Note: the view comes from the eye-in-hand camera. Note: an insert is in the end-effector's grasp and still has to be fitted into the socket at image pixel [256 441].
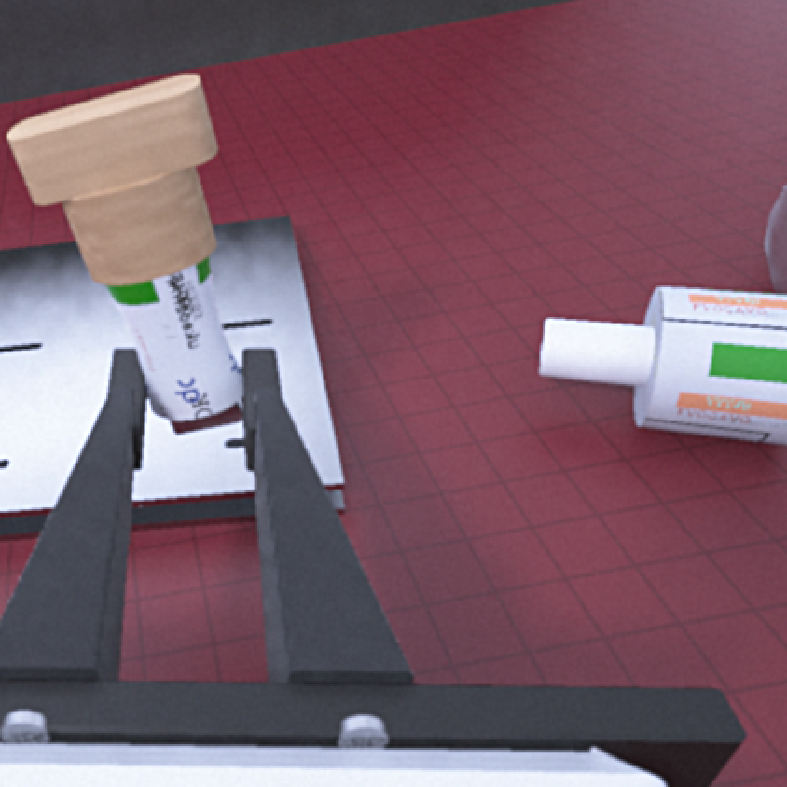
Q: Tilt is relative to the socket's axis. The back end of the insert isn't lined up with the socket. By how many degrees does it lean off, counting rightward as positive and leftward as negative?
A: -8°
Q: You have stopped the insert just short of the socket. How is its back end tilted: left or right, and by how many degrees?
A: Left, 8°
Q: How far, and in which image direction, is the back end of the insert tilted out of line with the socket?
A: 8° to the left
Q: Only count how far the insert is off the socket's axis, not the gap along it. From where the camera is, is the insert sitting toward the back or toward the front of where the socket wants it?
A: front
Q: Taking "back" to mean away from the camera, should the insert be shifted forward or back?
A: back
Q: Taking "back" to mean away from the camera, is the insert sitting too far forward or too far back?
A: too far forward
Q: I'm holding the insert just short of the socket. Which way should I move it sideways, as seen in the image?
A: Right.
